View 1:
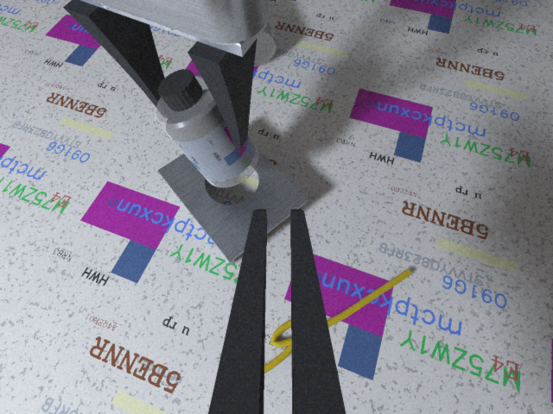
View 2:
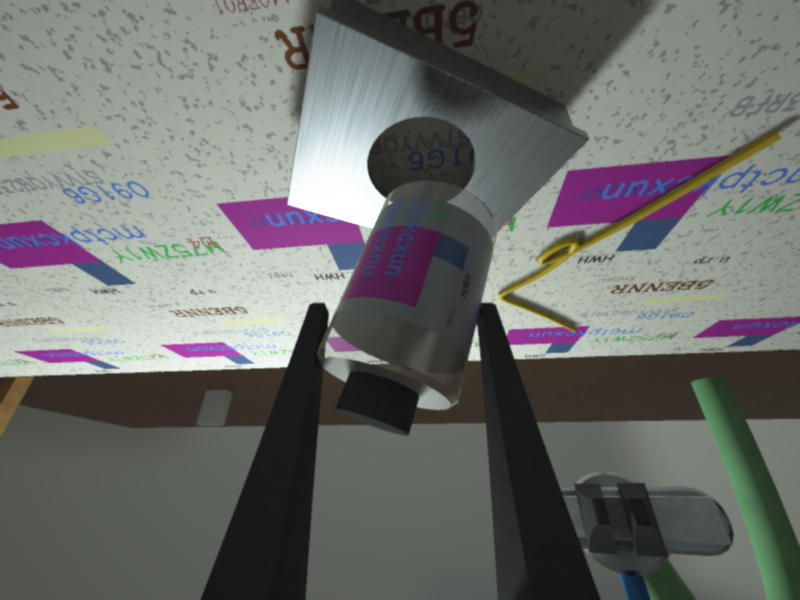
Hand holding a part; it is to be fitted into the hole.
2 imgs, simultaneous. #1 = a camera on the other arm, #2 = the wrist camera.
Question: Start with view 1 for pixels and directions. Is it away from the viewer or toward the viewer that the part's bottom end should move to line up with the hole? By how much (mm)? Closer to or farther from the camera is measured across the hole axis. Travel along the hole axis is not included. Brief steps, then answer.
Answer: View 1: leading end at (232, 164), hole at (231, 180)
View 2: leading end at (438, 223), hole at (420, 168)
Let g be the gap along the axis, d the offset away from view 1's camera, and s the offset to the right in view 1
s ≈ 4.4 mm
In view 1 it looks 12.7 mm out along the axis: 0.52 g + 0.85 d - 0.01 s = 12.7
In view 2 it looks 21.7 mm out along the axis: 0.63 g - 0.59 d - 0.51 s = 21.7
Solving: g = 33.1 mm, d = -5.3 mm
Answer: 5.3 mm away
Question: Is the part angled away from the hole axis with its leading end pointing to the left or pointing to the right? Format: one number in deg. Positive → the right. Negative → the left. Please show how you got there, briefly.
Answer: Leading end at (232, 164)
50 mm back along its center line: (202, 121)
If it were straight, that would be at (221, 124)
The difference has a component of 17.8 px to the left
At about 1.47 px/mm, that's 17.8 / 1.47 = 12.1 mm
Its rear end leans asin(12.1 / 50) = 14° that way, so its leading end points to the right
Answer: 14
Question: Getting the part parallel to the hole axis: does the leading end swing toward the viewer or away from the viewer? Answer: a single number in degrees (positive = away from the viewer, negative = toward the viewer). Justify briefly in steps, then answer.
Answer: Leading end at (232, 164)
50 mm back along its center line: (202, 121)
If it were straight, that would be at (221, 124)
The difference has a component of 10.0 px away from the viewer
At about 1.13 px/mm, that's 10.0 / 1.13 = 8.8 mm
Its rear end leans asin(8.8 / 50) = 10° that way, so its leading end points toward the viewer
Answer: 10
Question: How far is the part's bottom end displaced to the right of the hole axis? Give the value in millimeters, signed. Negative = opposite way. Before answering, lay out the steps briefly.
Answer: Leading end at (232, 164), hole at (231, 180)
Gap along the axis ≈ 33.2 mm
Pushed straight in, it lands at (237, 184)
Its miss has a component of 4.8 px to the right
Scale that way ≈ 1.09 px/mm
Offset = 4.8 / 1.09 = 4.4 mm
Answer: 4.4
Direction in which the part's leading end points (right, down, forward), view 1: [0.30, 0.49, 0.82]
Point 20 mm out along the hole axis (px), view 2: (421, 199)
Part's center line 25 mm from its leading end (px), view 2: (422, 271)
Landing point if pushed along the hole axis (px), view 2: (435, 169)
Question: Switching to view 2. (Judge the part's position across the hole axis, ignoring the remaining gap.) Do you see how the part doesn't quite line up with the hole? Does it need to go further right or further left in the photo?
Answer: It needs to go further left.
